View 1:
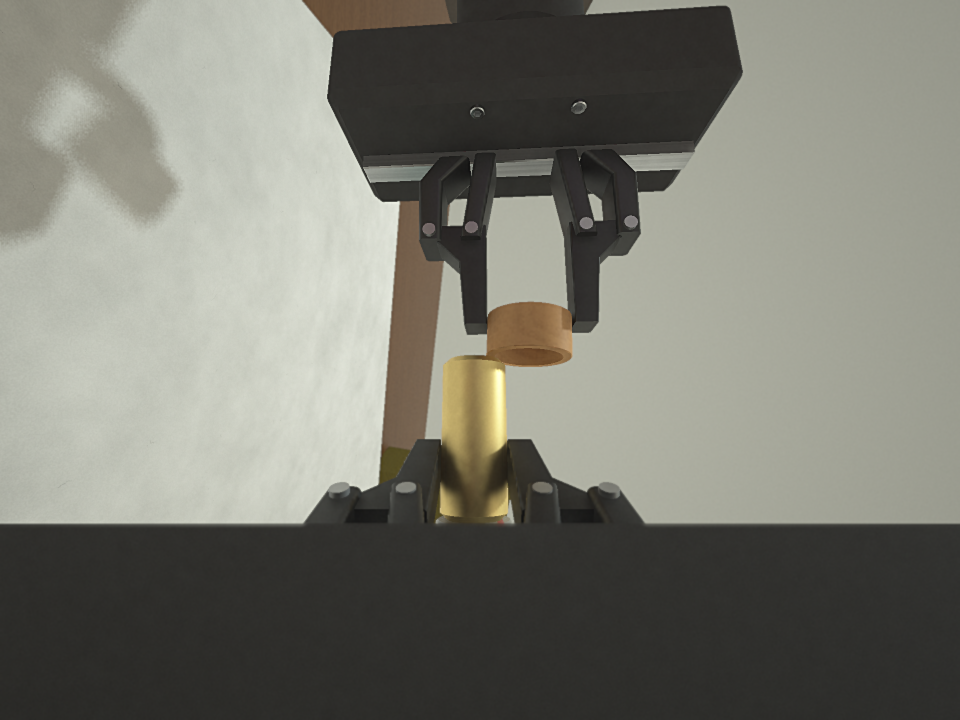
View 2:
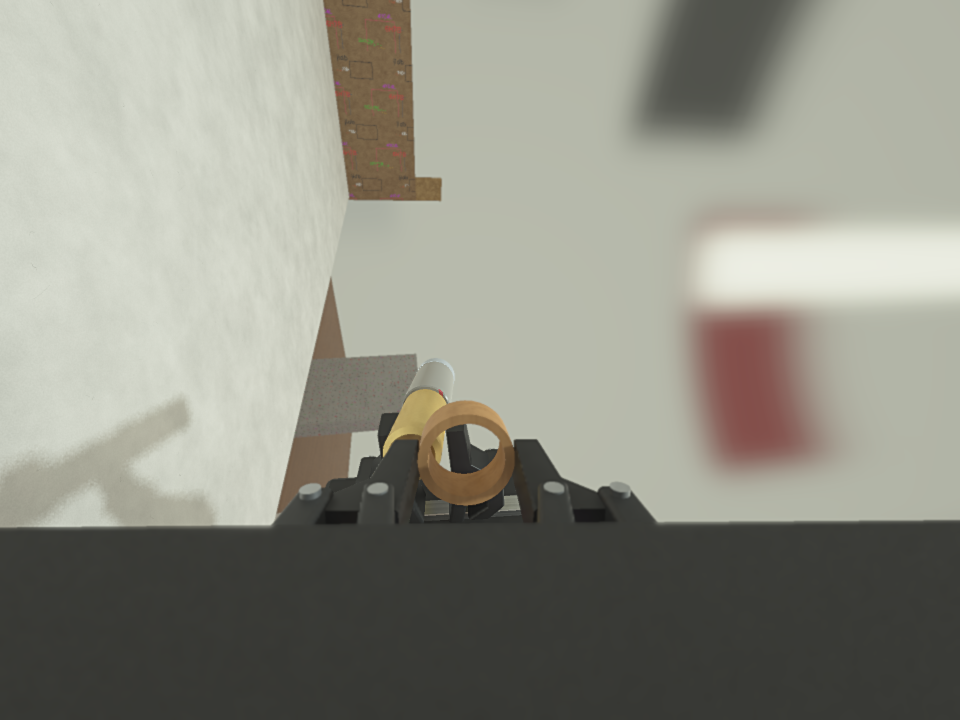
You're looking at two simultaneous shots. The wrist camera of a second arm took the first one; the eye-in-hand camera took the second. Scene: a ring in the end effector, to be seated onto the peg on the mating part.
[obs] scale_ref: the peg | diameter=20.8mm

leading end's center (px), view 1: [528, 357]
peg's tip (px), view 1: [474, 360]
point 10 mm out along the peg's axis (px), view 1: [474, 332]
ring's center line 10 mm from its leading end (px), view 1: [528, 330]
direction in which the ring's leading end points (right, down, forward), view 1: [-0.04, 0.97, -0.25]
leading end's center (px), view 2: [464, 441]
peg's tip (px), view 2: [411, 456]
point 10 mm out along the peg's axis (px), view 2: [407, 470]
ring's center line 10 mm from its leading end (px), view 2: [466, 454]
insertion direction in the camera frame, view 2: [-0.02, -0.21, 0.98]
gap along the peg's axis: 0.23 cm
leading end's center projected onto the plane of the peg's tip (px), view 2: [464, 439]
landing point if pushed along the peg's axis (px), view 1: [528, 364]
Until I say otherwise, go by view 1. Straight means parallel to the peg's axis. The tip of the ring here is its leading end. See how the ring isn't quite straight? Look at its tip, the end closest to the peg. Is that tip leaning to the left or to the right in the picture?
Left
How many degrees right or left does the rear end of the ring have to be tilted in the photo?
2° left.
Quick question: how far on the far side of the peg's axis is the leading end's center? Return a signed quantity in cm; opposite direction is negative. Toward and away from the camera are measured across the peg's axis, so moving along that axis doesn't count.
+0.66
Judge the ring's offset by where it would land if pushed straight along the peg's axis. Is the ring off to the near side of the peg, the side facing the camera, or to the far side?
far
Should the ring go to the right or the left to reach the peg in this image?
The left
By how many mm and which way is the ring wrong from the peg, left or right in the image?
18.5 mm right
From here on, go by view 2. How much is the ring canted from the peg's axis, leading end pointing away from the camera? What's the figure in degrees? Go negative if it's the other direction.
+2
